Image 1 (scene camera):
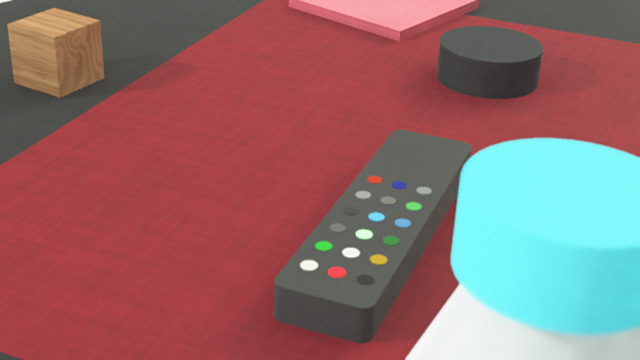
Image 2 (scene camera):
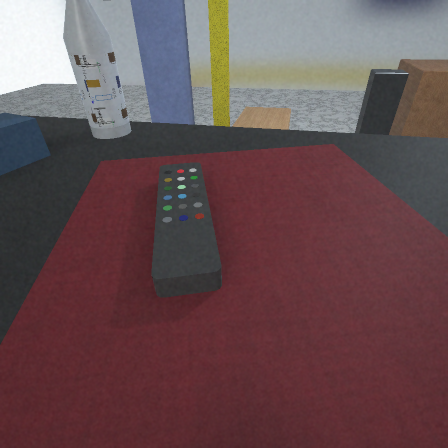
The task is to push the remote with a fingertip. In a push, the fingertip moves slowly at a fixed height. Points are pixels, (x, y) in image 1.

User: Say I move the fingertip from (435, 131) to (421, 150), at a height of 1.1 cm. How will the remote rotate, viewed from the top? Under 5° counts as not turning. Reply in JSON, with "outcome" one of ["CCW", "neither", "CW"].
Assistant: {"outcome": "neither"}
